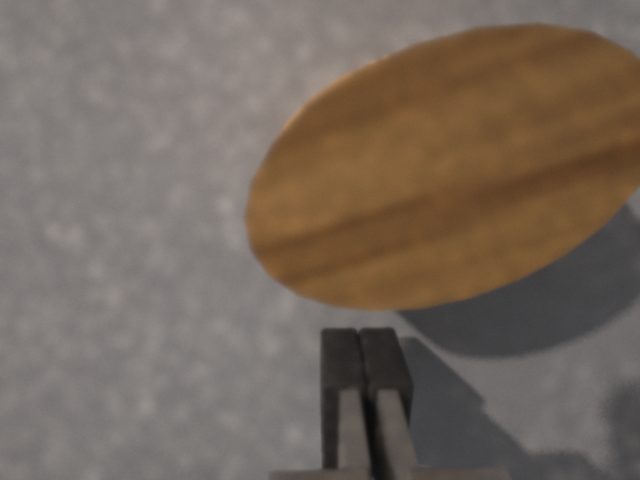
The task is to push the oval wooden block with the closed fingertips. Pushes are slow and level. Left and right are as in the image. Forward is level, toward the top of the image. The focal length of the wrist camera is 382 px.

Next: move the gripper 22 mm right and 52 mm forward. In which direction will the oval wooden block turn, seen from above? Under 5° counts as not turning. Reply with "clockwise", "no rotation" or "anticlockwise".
anticlockwise

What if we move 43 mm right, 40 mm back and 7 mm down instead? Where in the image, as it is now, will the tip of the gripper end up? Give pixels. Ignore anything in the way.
[493, 460]

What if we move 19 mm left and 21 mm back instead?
[280, 435]
